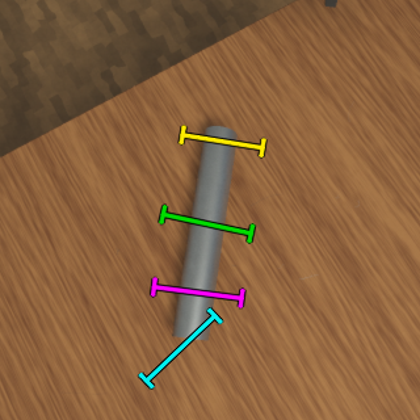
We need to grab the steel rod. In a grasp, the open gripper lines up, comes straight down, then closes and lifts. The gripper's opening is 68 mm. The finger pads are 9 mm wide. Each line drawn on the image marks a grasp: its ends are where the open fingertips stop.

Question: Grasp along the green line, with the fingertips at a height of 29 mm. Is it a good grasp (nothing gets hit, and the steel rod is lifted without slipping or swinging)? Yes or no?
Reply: No
